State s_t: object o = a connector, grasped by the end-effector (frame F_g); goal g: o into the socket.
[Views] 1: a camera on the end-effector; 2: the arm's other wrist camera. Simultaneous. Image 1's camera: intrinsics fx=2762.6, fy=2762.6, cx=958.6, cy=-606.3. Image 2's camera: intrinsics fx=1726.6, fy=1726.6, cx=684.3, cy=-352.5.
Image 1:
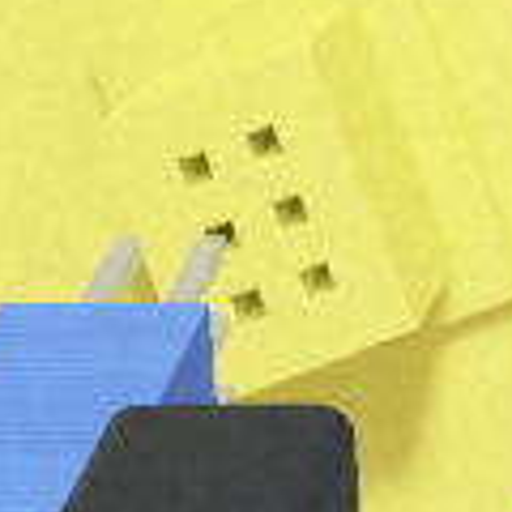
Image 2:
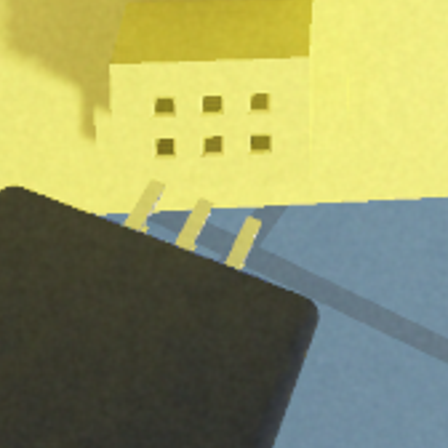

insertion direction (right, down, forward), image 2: [-0.17, -0.28, 0.94]
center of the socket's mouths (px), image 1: (255,227)
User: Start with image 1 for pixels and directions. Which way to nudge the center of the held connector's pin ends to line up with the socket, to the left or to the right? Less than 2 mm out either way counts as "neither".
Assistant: neither
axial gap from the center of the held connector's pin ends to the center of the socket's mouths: 9.4 mm
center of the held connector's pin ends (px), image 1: (176,322)
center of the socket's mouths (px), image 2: (211,125)
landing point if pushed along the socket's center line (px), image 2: (211,125)
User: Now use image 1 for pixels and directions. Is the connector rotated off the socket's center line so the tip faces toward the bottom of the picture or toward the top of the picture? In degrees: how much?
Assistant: up, 11°
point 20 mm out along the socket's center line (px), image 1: (62,456)
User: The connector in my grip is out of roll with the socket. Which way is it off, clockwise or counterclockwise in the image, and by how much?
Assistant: Clockwise, by 20°.
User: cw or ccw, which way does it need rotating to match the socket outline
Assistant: ccw
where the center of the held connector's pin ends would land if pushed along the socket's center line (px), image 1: (255,227)
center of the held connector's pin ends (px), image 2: (195,227)
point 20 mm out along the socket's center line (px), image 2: (173,370)
